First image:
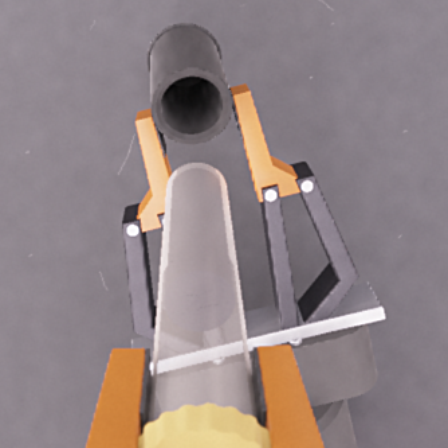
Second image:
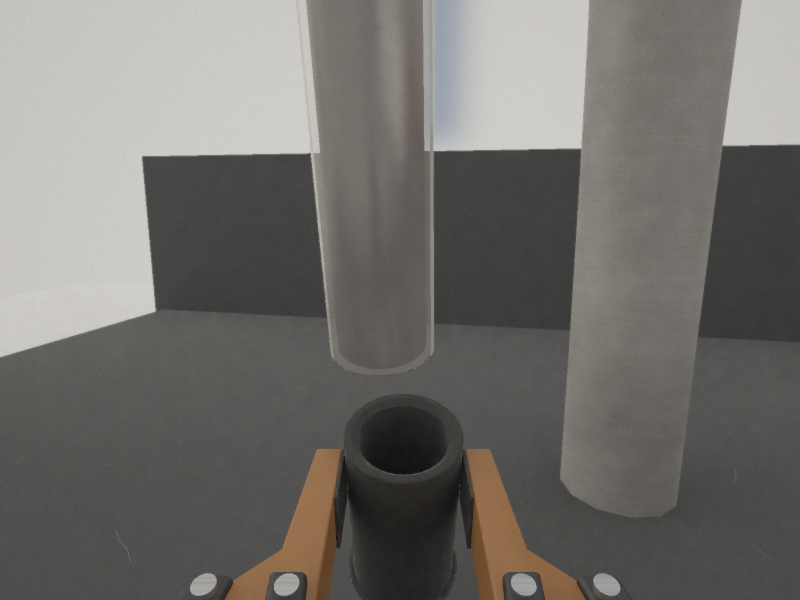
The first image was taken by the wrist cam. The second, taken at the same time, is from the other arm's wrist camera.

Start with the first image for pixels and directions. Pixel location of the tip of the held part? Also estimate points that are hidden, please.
(196, 189)
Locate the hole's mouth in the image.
(192, 107)
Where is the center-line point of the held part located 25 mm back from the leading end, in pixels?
(197, 222)
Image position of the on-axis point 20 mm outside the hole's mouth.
(195, 129)
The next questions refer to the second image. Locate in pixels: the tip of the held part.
(382, 351)
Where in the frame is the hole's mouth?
(403, 433)
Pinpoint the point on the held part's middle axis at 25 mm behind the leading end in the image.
(376, 230)
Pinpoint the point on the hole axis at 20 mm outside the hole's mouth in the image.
(403, 373)
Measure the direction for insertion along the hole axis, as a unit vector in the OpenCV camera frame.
[0.00, 0.86, 0.50]
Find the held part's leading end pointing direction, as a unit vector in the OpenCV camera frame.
[0.03, 0.92, 0.40]
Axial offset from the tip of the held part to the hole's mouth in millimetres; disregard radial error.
37 mm
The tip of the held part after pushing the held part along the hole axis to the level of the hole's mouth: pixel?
(385, 476)
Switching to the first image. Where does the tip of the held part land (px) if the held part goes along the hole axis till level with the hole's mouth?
(190, 142)
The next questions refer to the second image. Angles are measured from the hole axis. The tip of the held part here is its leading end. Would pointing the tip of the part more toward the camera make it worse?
Yes
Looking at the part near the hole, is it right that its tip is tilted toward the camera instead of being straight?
Yes
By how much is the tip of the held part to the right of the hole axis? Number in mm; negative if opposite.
-5
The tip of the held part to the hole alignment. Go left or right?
right
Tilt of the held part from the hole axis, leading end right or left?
right
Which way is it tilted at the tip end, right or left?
right
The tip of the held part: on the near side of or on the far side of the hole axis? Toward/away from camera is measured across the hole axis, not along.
near side
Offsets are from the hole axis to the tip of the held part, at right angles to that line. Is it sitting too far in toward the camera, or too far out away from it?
Too far in toward the camera
